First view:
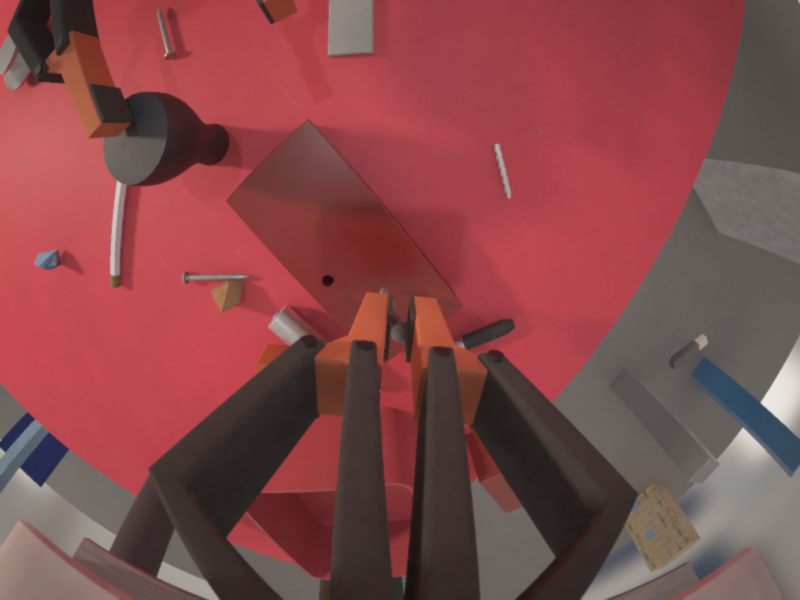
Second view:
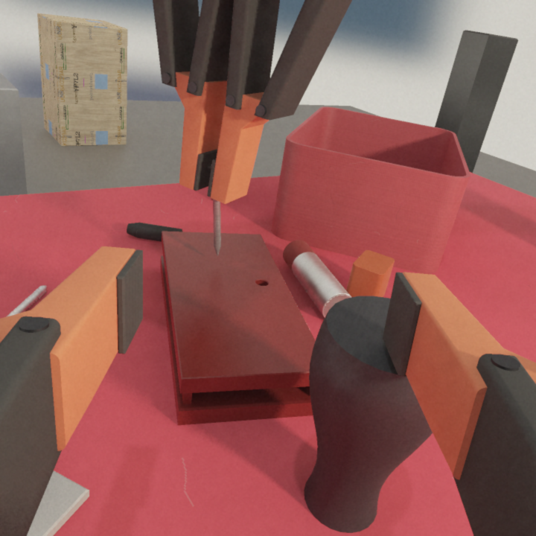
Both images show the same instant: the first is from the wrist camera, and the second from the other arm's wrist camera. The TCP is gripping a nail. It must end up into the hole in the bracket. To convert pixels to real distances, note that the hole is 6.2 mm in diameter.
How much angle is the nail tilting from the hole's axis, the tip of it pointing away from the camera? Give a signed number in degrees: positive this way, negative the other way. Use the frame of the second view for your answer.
-4

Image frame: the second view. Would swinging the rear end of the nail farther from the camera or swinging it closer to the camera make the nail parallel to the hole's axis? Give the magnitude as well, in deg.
closer, 4 degrees

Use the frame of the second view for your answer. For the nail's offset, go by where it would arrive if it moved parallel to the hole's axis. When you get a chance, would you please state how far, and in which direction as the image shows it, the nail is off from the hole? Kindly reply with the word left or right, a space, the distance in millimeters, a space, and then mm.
left 24.4 mm

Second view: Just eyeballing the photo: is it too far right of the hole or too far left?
It's too far left.

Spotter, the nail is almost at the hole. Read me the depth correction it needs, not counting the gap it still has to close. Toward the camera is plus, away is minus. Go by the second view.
+13.9 mm

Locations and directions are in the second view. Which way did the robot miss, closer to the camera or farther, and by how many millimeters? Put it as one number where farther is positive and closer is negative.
+13.9 mm

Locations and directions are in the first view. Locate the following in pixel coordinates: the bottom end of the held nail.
[381, 287]

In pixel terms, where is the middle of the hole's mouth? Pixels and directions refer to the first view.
[327, 281]

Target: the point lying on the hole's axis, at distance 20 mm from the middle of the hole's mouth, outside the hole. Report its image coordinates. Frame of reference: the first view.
[321, 295]

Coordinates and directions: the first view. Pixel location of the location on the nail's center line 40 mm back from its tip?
[397, 323]

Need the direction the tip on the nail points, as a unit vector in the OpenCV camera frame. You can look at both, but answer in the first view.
[-0.20, -0.38, 0.90]

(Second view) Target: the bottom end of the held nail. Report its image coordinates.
[217, 255]

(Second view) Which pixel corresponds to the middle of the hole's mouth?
[262, 282]

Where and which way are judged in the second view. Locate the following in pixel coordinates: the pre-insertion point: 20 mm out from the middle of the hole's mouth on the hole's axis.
[267, 247]

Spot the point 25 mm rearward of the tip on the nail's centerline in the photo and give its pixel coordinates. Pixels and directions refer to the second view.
[216, 209]

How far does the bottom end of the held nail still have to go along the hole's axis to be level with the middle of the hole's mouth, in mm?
4.6 mm

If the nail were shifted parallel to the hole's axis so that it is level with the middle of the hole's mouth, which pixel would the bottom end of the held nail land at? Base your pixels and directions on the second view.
[216, 263]

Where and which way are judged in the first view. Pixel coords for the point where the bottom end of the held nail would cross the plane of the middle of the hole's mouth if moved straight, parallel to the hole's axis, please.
[381, 284]

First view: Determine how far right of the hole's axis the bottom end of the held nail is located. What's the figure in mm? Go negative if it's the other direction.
27.8

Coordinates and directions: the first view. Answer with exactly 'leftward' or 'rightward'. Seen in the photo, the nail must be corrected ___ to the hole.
leftward
